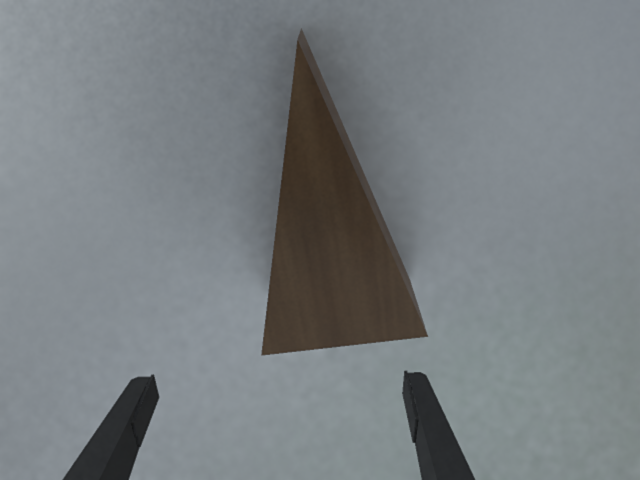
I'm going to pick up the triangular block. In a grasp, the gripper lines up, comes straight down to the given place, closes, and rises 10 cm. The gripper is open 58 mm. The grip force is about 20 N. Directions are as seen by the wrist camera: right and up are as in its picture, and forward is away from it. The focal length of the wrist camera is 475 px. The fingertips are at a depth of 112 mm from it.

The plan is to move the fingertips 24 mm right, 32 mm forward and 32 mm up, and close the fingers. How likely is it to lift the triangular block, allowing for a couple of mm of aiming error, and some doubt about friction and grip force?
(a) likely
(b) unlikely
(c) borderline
c
